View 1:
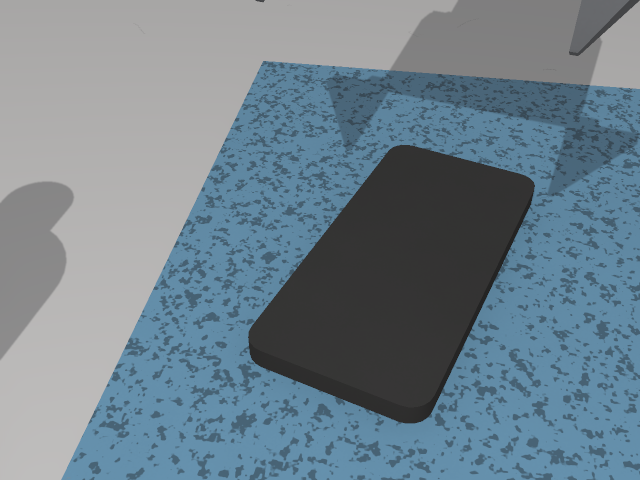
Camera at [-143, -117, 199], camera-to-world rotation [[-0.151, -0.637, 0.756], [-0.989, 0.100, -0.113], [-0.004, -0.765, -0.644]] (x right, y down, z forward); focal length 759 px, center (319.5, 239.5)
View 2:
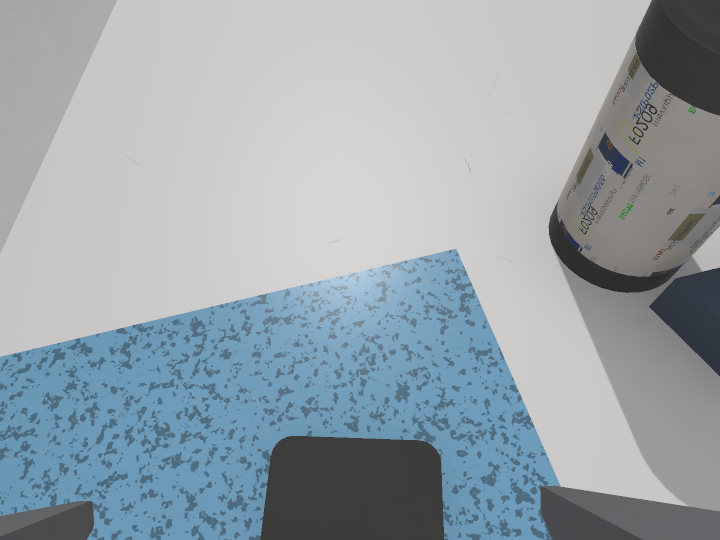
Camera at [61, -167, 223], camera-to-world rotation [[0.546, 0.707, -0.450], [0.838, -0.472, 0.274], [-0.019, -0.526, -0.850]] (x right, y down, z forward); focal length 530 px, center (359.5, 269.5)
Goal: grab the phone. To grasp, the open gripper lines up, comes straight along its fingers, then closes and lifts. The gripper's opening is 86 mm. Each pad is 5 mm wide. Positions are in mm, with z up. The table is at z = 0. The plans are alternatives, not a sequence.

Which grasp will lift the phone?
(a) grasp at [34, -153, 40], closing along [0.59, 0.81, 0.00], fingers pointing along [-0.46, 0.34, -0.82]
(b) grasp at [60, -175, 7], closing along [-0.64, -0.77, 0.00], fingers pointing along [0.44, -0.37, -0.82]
(b)
